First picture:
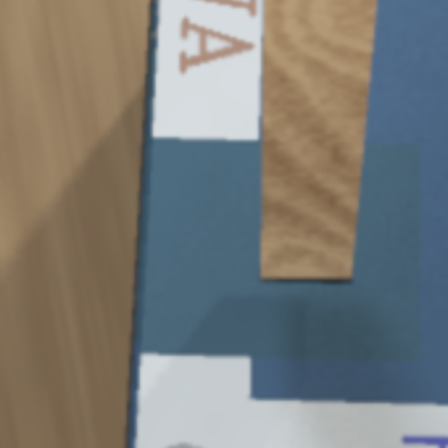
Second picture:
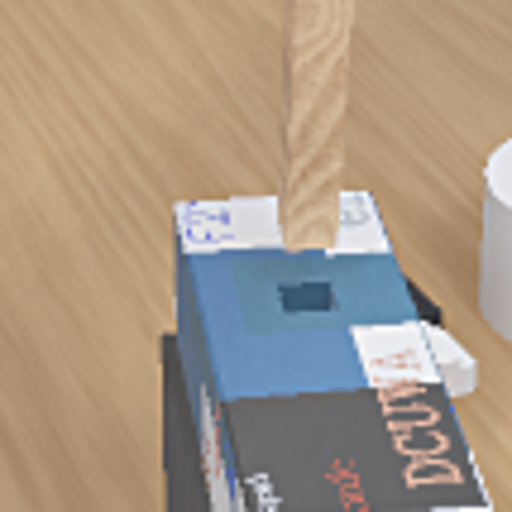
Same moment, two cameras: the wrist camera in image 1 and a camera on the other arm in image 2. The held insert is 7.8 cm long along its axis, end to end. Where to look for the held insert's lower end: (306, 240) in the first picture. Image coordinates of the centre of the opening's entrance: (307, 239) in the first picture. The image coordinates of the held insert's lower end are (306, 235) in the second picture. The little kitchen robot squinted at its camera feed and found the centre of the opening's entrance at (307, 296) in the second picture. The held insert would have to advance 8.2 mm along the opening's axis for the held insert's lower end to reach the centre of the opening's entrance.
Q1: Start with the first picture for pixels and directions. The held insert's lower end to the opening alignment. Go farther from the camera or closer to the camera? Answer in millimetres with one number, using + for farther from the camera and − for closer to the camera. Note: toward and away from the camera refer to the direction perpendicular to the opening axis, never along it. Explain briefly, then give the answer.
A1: The first picture: leading end at (306, 240), opening at (307, 239)
The second picture: leading end at (306, 235), opening at (307, 296)
Let g be the gap along the axis, d the offset away from the first picture's camera, and s the offset to the right in the first picture
s ≈ -0.1 mm
In the first picture it looks -0.1 mm out along the axis: 0.34 g + 0.94 d = -0.1
In the second picture it looks 8.6 mm out along the axis: 0.85 g - 0.52 d - 0.07 s = 8.6
Solving: g = 8.2 mm, d = -3.1 mm
Final answer: 3.1

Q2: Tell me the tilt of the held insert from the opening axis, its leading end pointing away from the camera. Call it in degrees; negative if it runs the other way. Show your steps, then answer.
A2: If it were straight, the held insert would be seen about 20° from end-on
It's seen about 28° from end-on
Its back end leans 28 - 20 = 8° farther from the camera, so its leading end points closer to the camera
Final answer: -8
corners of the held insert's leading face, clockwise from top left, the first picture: (267, 205), (345, 206), (345, 276), (266, 275)
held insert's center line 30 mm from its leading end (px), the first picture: (315, 42)
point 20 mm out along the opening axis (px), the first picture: (313, 153)
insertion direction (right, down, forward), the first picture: [0.00, 0.37, 0.93]
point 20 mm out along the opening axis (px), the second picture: (309, 171)
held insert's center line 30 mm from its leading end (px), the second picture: (315, 57)
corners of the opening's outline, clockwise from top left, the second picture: (276, 284), (330, 280), (339, 308), (285, 312)
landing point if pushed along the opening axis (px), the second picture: (306, 284)
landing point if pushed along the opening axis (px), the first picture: (304, 272)

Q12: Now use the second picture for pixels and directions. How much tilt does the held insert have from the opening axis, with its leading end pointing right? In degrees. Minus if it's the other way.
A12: -1
